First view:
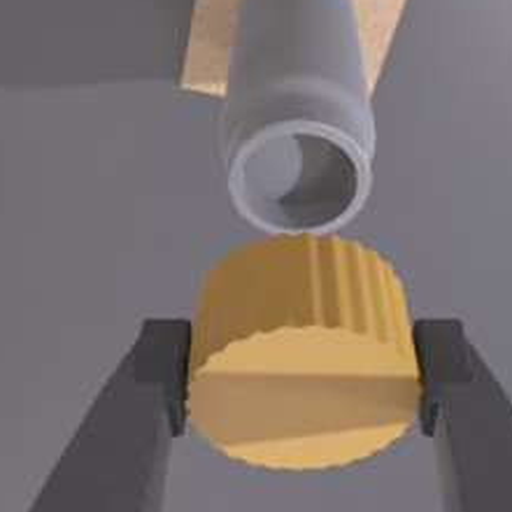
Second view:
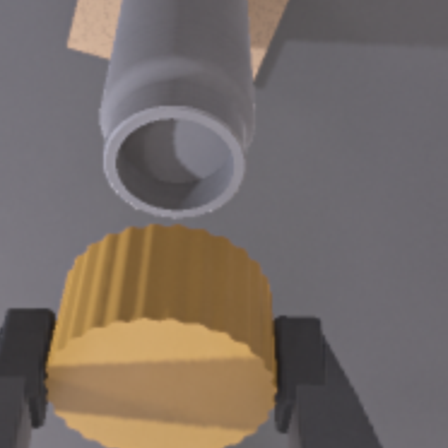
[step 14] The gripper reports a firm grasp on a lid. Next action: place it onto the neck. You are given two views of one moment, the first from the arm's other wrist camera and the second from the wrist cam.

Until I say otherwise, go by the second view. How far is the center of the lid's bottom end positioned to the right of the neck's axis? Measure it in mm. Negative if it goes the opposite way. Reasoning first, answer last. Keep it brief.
Leading end at (168, 299), neck at (175, 166)
Gap along the axis ≈ 34.2 mm
Pushed straight on, it lands at (176, 166)
Its miss has a component of 1.5 px to the right
Scale that way ≈ 5.08 px/mm
Offset = 1.5 / 5.08 = 0.3 mm
Final answer: 0.3
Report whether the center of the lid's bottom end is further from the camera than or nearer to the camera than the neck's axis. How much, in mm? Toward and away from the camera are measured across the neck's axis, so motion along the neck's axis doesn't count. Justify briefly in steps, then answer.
The second view: leading end at (168, 299), neck at (175, 166)
The first view: leading end at (299, 310), neck at (298, 184)
Let g be the gap along the axis, d the offset away from the second view's camera, and s the offset to the right in the second view
s ≈ 0.3 mm
In the second view it looks 21.6 mm out along the axis: 0.63 g + 0.77 d = 21.6
In the first view it looks 20.3 mm out along the axis: 0.59 g - 0.81 d - 0.02 s = 20.3
Solving: g = 34.3 mm, d = -0.1 mm
Final answer: 0.1 mm nearer
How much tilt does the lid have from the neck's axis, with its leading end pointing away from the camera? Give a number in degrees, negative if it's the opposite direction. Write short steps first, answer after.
If it were straight, the lid would be seen about 49° from end-on
It's seen about 48° from end-on
Its rear end leans 49 - 48 = 1° nearer to the camera, so its leading end points further from the camera
Final answer: 1
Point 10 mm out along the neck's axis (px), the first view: (299, 216)
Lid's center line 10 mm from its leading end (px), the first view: (302, 359)
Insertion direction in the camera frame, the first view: [-0.02, -0.64, 0.77]
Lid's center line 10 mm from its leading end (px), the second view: (164, 348)
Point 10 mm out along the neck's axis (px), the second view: (173, 200)
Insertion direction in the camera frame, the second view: [0.00, -0.65, 0.76]
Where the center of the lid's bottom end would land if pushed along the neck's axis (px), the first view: (297, 184)
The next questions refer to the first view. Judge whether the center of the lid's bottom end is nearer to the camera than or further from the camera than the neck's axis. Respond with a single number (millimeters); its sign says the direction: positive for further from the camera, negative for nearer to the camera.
0.1
